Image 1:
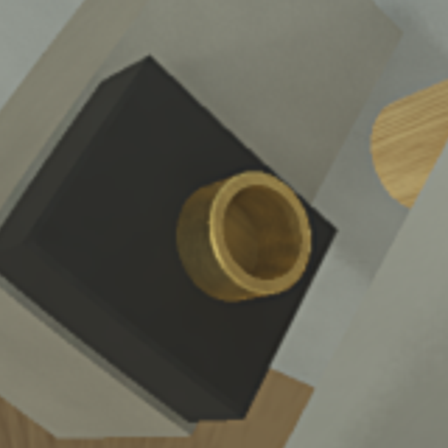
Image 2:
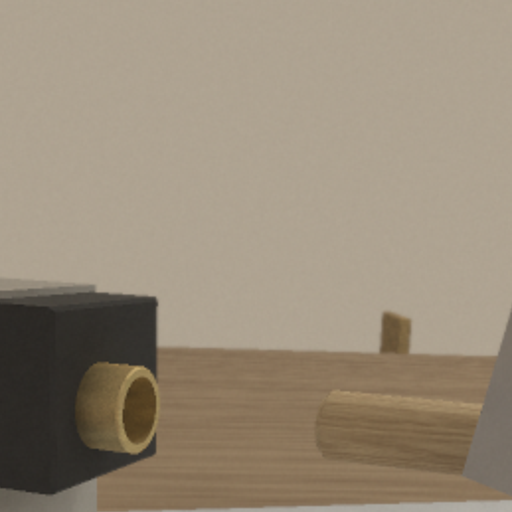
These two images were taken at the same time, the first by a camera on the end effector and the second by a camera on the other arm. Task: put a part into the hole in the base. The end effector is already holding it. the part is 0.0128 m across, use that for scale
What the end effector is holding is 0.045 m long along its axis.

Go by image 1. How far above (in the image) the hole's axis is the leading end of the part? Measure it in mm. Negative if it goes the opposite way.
3.7
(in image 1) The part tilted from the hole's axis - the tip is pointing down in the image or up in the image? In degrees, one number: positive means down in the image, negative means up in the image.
2
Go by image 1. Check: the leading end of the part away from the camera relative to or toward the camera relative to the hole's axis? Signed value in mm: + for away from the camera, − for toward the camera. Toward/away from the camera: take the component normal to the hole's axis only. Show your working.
Image 1: tip at (408, 158), hole at (263, 232)
Image 2: tip at (322, 424), hole at (140, 410)
Let g be the gap along the axis, d the offset away from image 1's camera, and s the offset downward in image 1
s ≈ -3.7 mm
In image 1 it looks 17.8 mm out along the axis: 0.58 g + 0.81 d + 0.02 s = 17.8
In image 2 it looks 33.3 mm out along the axis: 0.88 g - 0.21 d - 0.43 s = 33.3
Solving: g = 35.3 mm, d = -3.2 mm
=> -3.2
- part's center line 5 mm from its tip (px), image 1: (437, 147)
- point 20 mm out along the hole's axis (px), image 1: (354, 207)
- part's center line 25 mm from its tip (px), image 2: (457, 438)
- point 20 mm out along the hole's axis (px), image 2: (235, 421)
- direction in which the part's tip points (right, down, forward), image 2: [-0.95, -0.12, 0.29]
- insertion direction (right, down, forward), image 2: [-0.94, -0.13, 0.32]
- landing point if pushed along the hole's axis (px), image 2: (152, 405)
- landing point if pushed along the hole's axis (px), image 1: (235, 211)
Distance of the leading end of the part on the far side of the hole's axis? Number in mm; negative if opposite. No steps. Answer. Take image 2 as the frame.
4.8
